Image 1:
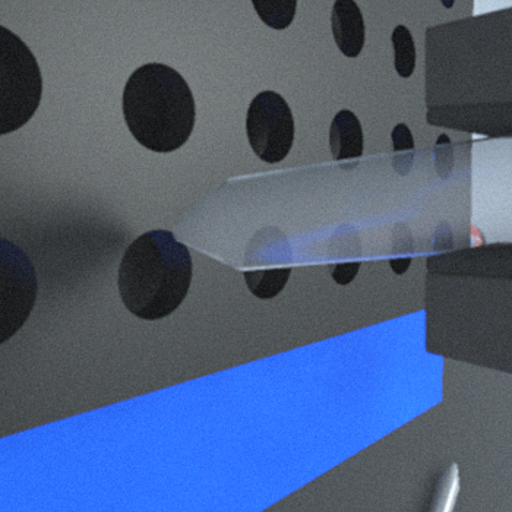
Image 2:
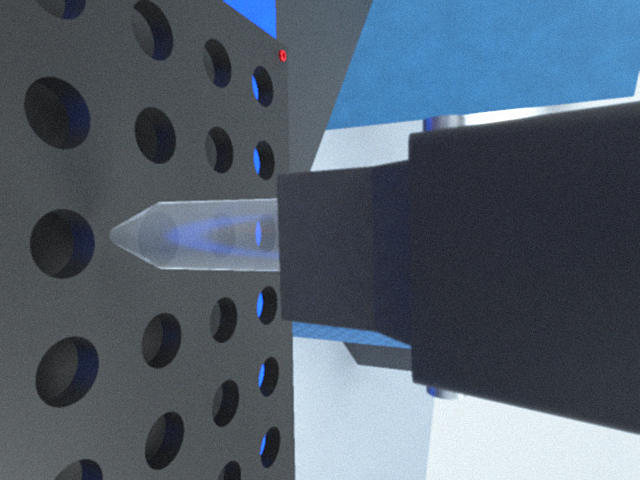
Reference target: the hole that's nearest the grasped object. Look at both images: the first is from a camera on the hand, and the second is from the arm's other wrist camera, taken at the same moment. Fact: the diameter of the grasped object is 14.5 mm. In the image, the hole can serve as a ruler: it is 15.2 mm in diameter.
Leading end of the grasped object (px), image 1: (181, 230)
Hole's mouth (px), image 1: (157, 274)
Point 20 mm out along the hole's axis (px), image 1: (250, 281)
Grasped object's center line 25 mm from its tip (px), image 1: (307, 215)
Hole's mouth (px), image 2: (64, 243)
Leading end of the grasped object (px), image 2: (115, 235)
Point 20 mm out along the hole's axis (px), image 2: (132, 244)
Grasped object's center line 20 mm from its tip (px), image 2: (191, 235)
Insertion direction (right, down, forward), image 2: [-0.91, 0.00, 0.41]
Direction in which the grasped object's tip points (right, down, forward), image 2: [-0.95, 0.00, 0.31]
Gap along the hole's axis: 6.8 mm
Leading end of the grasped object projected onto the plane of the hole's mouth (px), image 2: (94, 235)
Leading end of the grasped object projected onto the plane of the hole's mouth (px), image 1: (150, 229)

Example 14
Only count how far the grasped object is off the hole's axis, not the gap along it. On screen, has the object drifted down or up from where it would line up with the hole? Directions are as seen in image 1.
Up

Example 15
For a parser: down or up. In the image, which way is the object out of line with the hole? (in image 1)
up

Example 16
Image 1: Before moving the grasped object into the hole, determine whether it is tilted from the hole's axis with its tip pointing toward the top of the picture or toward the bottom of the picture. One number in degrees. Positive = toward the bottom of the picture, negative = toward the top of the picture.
+7

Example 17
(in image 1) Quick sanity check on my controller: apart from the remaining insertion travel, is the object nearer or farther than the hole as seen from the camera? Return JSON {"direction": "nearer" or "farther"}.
{"direction": "nearer"}
